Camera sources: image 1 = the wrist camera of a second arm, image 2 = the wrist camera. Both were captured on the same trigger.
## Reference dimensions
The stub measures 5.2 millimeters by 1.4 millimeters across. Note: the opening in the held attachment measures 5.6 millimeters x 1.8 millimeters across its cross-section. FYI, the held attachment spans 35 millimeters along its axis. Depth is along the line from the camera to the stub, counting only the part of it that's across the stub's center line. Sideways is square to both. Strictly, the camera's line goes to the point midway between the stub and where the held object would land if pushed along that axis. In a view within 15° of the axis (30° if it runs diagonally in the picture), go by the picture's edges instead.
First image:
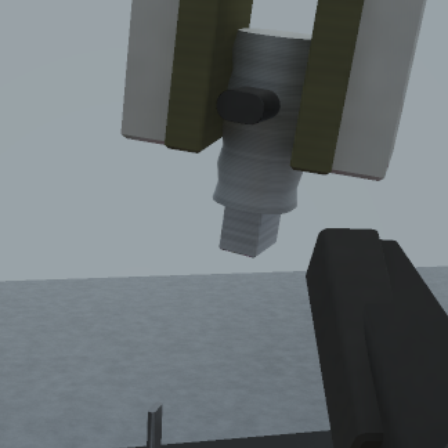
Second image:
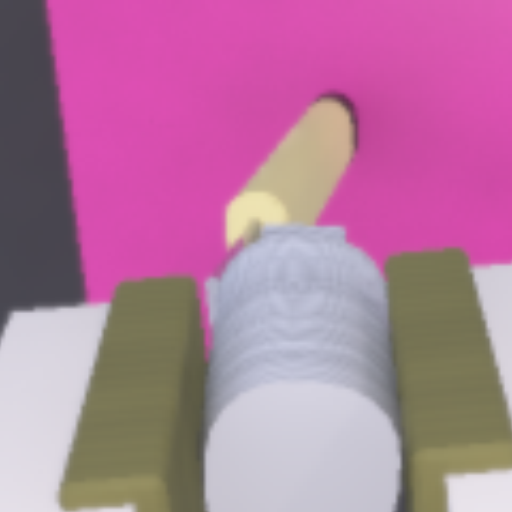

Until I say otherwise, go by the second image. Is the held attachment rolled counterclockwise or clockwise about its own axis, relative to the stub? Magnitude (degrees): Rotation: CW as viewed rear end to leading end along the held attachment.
Clockwise, 9 degrees
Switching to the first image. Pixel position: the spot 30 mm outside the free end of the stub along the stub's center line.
(160, 239)
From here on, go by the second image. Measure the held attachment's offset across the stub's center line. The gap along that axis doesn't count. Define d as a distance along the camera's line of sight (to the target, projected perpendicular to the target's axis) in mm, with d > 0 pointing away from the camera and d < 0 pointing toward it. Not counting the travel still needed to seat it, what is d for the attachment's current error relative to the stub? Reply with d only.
-14.4
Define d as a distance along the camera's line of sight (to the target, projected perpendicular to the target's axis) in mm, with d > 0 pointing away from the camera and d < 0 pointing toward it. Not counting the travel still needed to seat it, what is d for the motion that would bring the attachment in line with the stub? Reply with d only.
14.4
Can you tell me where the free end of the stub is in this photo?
(214, 303)
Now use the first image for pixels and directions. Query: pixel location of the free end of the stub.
(155, 406)
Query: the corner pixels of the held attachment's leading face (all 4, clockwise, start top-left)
(217, 249), (241, 234), (276, 243), (254, 259)
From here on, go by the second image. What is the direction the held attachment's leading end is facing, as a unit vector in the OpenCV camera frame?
[0.00, -0.40, 0.92]
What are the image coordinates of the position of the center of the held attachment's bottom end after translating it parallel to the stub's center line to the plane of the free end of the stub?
(337, 213)
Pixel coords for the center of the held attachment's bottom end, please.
(301, 284)
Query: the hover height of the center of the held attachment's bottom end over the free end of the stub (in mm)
28.5 mm
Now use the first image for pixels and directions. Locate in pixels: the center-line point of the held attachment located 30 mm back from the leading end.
(275, 65)
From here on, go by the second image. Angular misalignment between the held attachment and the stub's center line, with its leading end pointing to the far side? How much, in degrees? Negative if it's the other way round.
-2
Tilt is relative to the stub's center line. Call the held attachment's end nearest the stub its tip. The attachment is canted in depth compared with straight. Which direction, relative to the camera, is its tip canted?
Toward the camera
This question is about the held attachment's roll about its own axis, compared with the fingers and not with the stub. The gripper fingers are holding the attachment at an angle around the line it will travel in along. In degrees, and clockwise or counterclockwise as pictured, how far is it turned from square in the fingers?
9 degrees, clockwise
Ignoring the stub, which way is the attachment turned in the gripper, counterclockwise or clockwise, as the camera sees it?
It's turned clockwise in the gripper.
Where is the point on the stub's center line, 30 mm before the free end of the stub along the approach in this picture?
(152, 393)
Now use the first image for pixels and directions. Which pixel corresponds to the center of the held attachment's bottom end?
(247, 246)
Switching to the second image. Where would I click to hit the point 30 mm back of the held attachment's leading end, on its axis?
(301, 442)
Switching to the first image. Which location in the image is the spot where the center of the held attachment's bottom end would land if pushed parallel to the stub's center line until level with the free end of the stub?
(238, 401)
